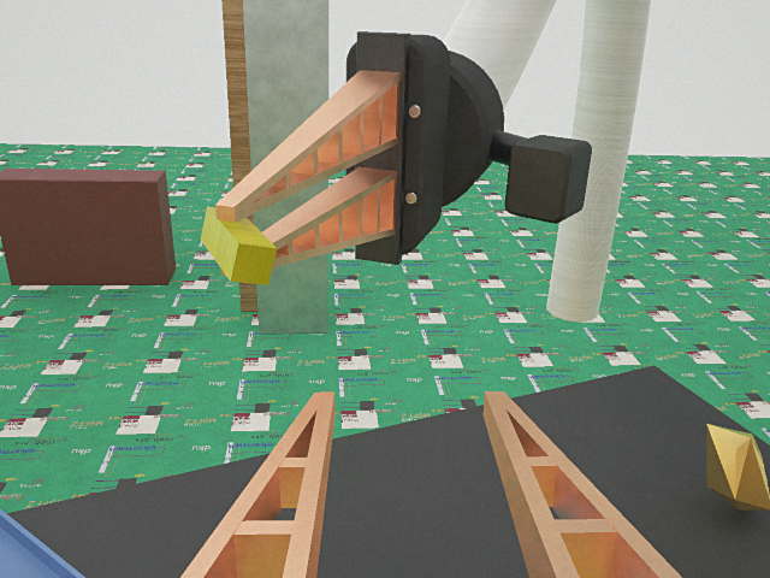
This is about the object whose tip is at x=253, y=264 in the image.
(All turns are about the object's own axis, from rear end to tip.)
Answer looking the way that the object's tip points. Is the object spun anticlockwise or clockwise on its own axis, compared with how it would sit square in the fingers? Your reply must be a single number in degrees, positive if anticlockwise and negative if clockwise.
16
